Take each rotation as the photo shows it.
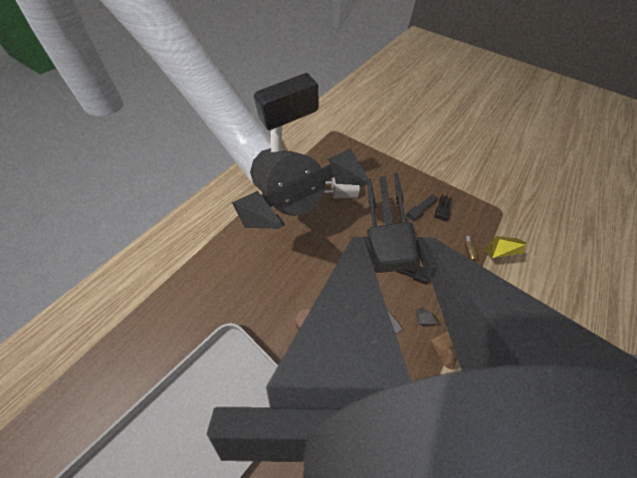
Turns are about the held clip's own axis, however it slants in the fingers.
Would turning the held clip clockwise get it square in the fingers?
Yes
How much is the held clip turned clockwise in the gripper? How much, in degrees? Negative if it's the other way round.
-18
